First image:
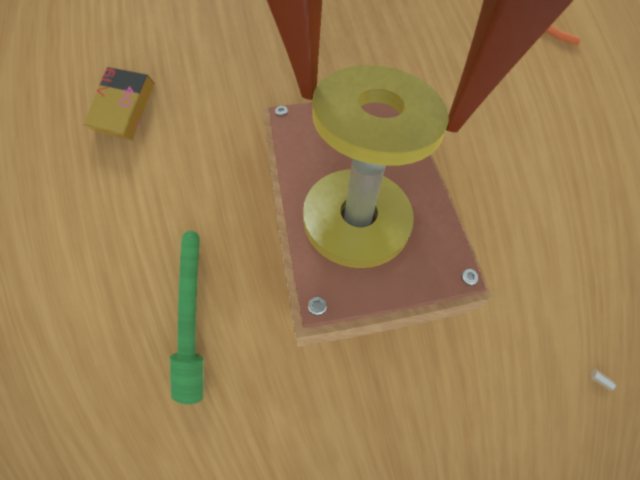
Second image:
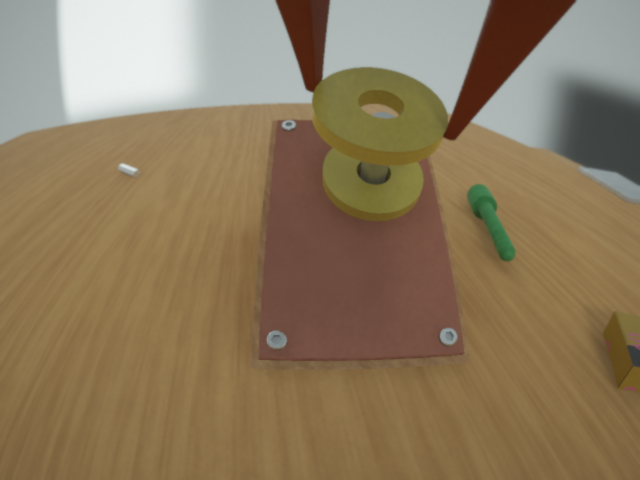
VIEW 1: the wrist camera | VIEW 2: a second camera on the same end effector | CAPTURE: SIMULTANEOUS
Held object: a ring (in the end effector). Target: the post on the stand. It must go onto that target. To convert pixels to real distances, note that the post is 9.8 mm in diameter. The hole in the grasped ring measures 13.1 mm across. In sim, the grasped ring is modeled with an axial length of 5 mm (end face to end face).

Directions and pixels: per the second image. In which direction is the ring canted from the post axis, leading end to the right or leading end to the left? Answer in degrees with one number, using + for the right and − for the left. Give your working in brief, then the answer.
Leading end at (378, 117)
10 mm back along its center line: (384, 89)
If it were straight, that would be at (383, 90)
The difference has a component of 0.3 px to the right
At about 3.74 px/mm, that's 0.3 / 3.74 = 0.1 mm
Its tail end leans asin(0.1 / 10) = 1° that way, so its leading end points to the left
Answer: -1

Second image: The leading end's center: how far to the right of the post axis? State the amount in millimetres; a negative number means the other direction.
-2.0

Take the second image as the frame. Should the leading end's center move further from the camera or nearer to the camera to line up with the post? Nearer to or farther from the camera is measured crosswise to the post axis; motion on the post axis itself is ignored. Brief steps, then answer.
The second image: leading end at (378, 117), post at (384, 121)
The first image: leading end at (379, 116), post at (368, 162)
Let g be the gap along the axis, d the offset away from the second image's camera, and s the offset to the right in the second image
s ≈ -2.0 mm
In the second image it looks 0.7 mm out along the axis: 0.77 g + 0.64 d + 0.01 s = 0.7
In the first image it looks 13.9 mm out along the axis: 0.68 g - 0.72 d - 0.11 s = 13.9
Solving: g = 9.4 mm, d = -10.1 mm
Answer: further

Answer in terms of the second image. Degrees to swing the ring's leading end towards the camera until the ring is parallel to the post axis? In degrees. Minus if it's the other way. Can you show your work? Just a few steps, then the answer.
Leading end at (378, 117)
10 mm back along its center line: (384, 89)
If it were straight, that would be at (383, 90)
The difference has a component of 0.3 px further from the camera
At about 2.07 px/mm, that's 0.3 / 2.07 = 0.1 mm
Its tail end leans asin(0.1 / 10) = 1° that way, so its leading end points nearer to the camera
Answer: -1
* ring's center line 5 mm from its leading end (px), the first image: (381, 103)
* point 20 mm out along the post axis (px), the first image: (378, 109)
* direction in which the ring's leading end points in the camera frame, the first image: [-0.02, 0.49, 0.87]
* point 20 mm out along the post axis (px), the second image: (395, 70)
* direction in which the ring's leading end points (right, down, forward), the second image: [-0.04, 0.51, 0.86]
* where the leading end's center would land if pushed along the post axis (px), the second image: (374, 140)
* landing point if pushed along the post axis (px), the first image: (374, 139)

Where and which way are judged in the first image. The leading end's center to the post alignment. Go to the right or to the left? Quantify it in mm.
left, 0.4 mm

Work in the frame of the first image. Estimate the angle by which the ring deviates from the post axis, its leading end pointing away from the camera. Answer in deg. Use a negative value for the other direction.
+1
